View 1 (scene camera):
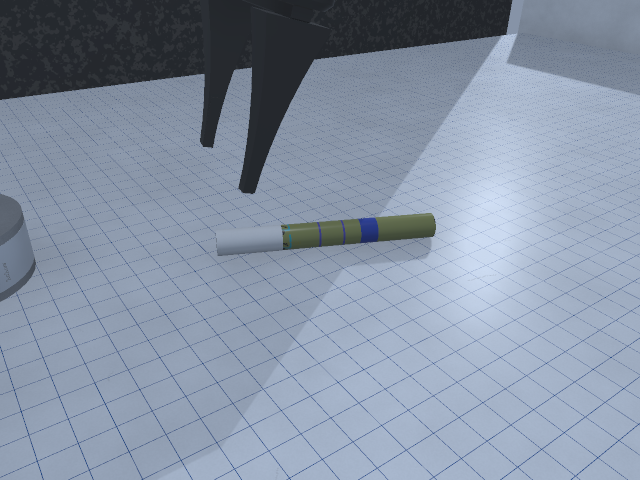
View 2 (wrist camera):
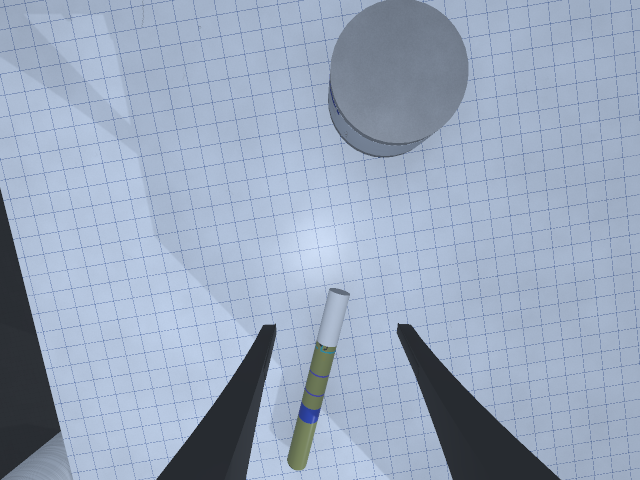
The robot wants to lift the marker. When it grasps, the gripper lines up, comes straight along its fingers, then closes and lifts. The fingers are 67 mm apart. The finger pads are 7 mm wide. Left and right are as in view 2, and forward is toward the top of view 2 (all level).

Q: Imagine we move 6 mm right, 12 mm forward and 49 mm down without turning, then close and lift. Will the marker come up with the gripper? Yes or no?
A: No

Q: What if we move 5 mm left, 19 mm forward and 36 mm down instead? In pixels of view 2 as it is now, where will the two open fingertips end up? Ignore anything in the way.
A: (277, 280) and (374, 280)

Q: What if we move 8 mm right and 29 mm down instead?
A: (296, 310) and (396, 310)
